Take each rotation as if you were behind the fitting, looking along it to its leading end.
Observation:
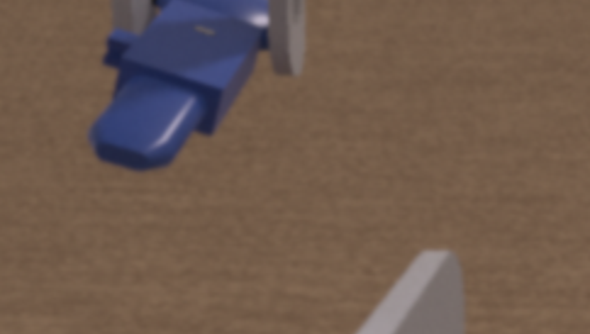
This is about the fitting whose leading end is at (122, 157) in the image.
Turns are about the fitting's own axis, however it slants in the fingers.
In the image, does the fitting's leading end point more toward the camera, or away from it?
toward
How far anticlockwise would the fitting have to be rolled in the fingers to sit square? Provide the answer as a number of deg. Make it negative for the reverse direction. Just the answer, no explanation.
-17
